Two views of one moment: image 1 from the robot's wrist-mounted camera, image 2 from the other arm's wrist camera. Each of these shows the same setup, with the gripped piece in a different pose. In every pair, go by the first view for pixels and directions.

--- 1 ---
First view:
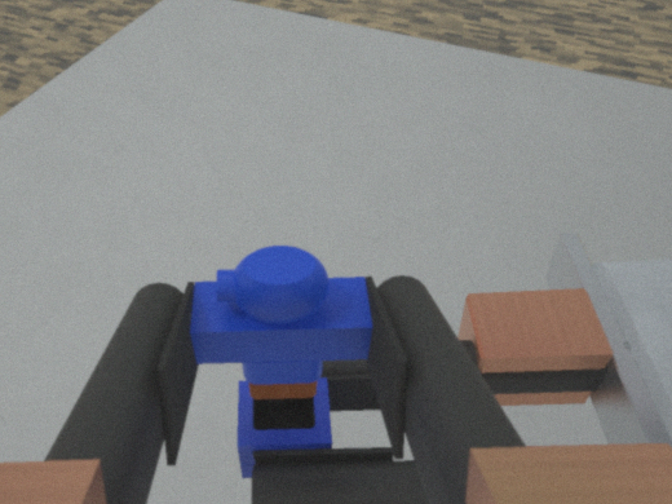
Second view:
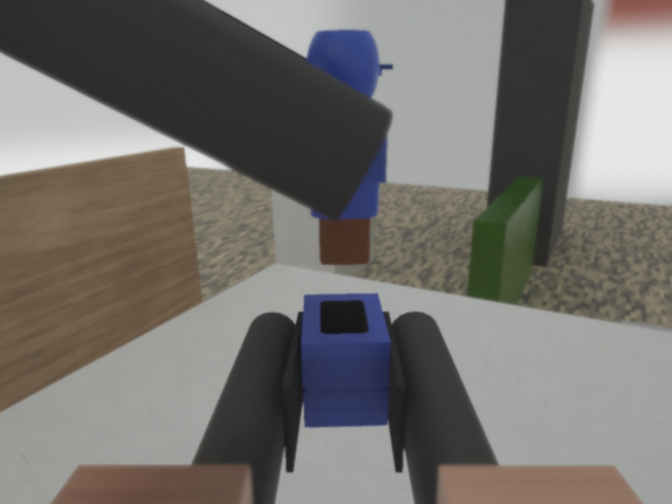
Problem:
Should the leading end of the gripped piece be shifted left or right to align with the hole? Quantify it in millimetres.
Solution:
0.0 mm
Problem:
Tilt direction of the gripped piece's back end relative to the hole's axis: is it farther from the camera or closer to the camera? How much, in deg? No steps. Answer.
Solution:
0 degrees
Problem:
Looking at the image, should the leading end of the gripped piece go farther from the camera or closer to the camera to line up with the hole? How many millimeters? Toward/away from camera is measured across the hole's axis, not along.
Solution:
0.0 mm
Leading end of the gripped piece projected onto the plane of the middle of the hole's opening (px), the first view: (283, 410)
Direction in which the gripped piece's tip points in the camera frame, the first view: [0.02, 0.69, 0.72]

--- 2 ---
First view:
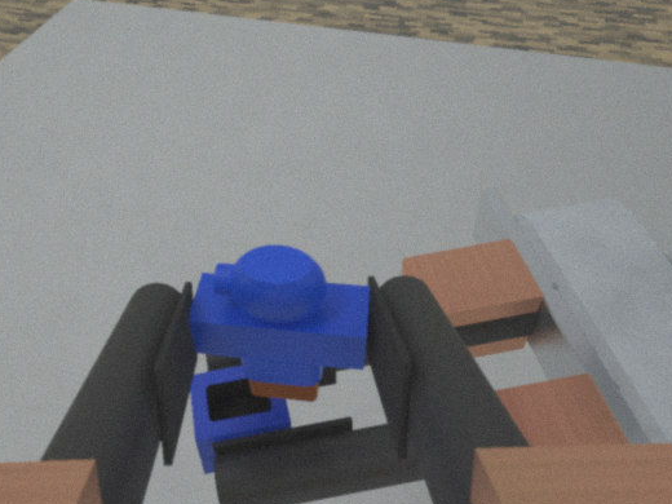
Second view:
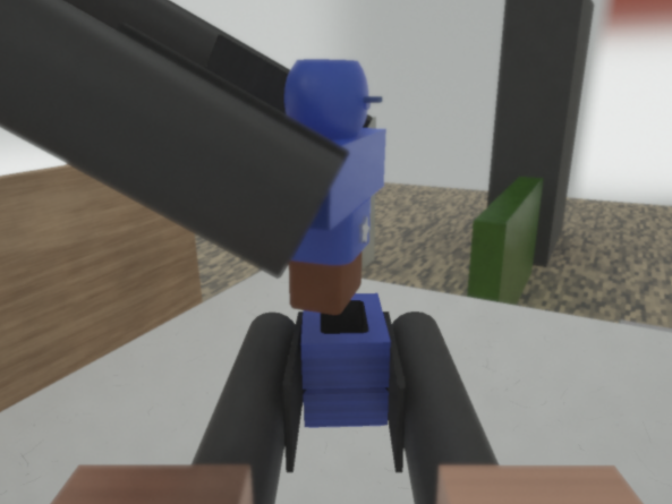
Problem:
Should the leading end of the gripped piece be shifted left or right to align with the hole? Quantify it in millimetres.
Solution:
Left, 13.3 mm
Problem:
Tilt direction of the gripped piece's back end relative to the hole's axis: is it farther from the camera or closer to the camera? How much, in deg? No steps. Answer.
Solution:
Farther, 1 degree
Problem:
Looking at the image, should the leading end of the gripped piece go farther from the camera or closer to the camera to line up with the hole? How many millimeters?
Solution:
Farther, 2.7 mm
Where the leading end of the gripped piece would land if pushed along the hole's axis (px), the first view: (287, 402)
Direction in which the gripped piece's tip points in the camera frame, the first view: [0.06, 0.70, 0.71]

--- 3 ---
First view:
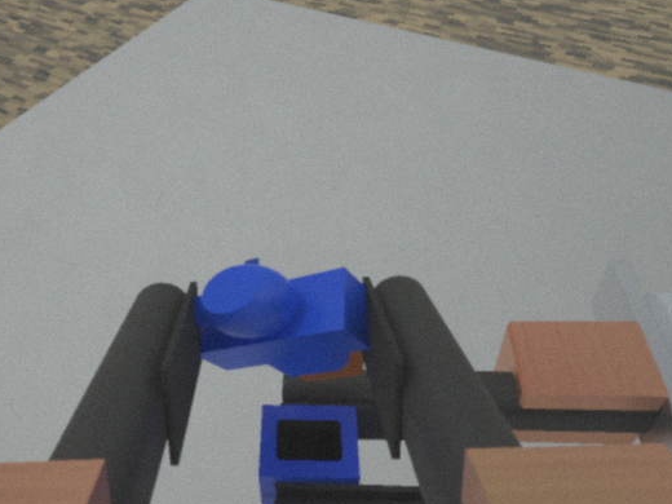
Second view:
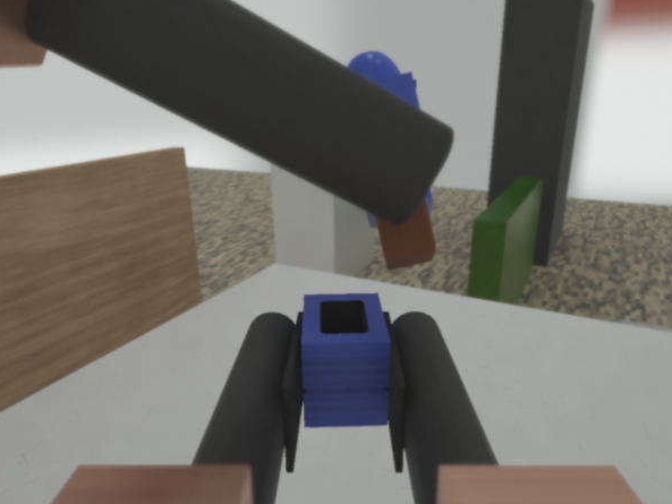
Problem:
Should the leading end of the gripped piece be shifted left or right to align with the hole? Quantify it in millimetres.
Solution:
Left, 5.4 mm
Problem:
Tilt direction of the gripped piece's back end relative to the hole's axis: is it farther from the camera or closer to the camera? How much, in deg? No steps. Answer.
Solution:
Closer, 14 degrees
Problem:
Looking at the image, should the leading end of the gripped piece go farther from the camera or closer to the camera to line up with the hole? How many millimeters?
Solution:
Closer, 14.9 mm
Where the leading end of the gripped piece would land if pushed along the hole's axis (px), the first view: (332, 390)
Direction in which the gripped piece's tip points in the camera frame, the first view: [0.54, 0.46, 0.71]

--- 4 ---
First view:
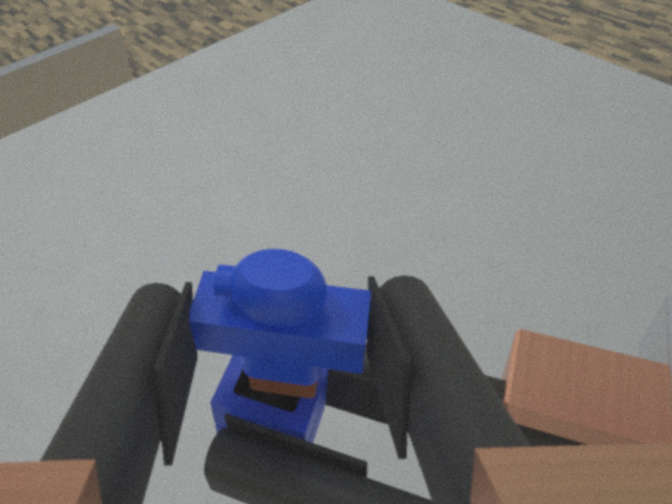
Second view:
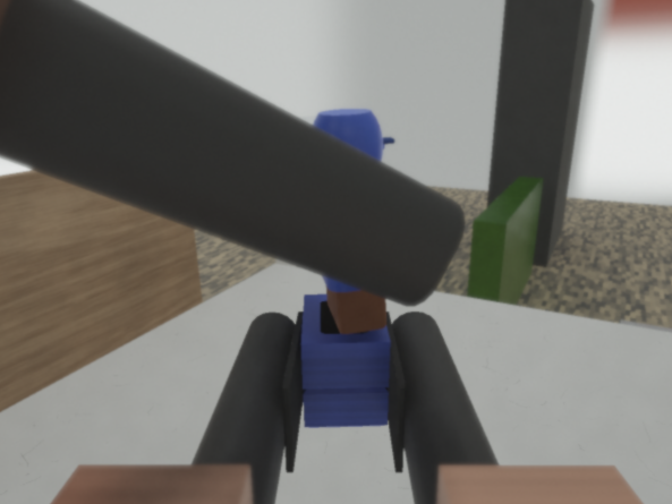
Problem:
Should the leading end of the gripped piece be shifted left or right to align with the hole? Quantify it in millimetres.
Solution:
Left, 4.2 mm
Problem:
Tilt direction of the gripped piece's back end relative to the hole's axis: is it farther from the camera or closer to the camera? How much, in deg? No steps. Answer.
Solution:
Closer, 3 degrees
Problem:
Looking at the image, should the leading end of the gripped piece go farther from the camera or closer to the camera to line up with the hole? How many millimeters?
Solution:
Closer, 1.3 mm
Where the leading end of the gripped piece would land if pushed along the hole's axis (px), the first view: (285, 379)
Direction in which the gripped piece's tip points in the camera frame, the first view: [0.05, 0.66, 0.75]
